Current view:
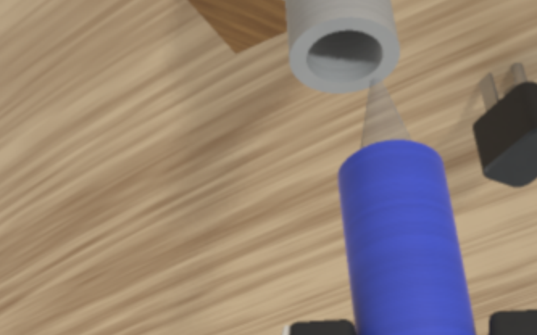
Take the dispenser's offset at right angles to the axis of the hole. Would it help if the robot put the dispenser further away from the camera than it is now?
No
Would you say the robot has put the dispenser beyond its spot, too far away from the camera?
Yes
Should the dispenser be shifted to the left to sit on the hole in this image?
Yes
